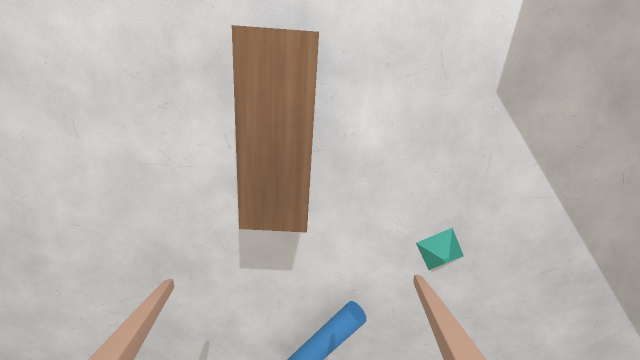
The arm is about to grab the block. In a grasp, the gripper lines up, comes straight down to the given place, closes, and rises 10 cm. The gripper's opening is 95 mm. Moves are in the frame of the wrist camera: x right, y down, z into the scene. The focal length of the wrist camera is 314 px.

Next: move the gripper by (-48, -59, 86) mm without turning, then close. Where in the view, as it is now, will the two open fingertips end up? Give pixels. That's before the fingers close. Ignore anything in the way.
(161, 152) and (303, 150)

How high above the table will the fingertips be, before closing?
21 mm

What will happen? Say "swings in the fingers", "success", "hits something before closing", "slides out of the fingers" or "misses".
hits something before closing

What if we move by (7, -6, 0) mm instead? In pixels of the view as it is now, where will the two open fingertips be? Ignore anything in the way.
(192, 268) and (432, 264)

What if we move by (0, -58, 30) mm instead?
(202, 144) and (395, 142)
